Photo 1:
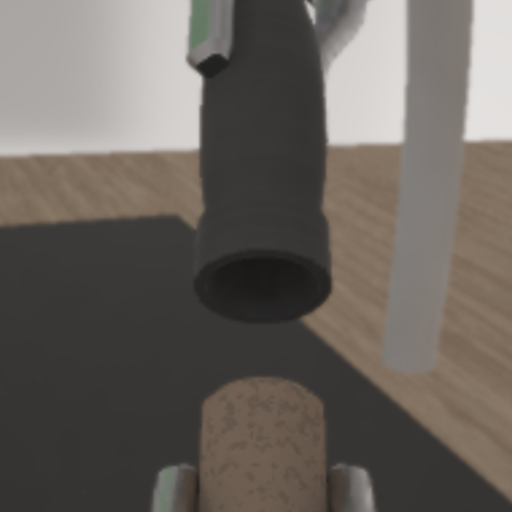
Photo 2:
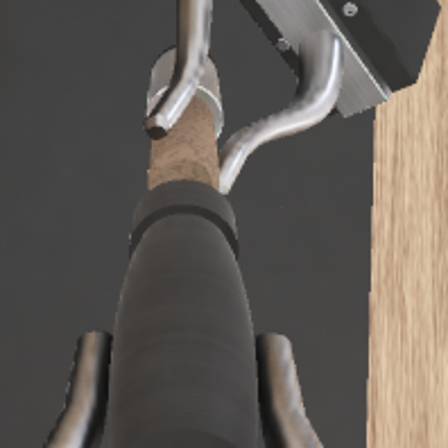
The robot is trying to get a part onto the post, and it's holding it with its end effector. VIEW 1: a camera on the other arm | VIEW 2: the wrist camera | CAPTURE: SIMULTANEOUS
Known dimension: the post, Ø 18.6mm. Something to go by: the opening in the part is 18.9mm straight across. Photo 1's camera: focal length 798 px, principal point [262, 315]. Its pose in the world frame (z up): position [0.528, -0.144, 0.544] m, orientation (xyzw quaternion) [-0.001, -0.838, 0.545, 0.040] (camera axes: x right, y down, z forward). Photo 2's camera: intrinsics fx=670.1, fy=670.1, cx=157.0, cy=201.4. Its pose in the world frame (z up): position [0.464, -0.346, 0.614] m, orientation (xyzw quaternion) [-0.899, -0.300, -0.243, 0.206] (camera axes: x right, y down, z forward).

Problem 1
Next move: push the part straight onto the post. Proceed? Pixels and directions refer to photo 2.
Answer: Yes. It's lined up and straight, so slide it straight on.
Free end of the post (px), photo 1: [262, 398]
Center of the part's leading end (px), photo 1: [262, 289]
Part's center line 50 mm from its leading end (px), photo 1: [262, 79]
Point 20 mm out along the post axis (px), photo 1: [262, 289]
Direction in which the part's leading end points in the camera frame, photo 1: [0.00, 0.86, -0.51]
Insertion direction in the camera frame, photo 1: [0.00, 0.86, -0.51]
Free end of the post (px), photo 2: [183, 185]
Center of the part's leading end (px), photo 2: [183, 224]
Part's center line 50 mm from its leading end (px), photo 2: [183, 378]
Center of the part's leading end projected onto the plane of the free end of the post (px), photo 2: [183, 185]
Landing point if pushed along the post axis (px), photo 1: [262, 398]
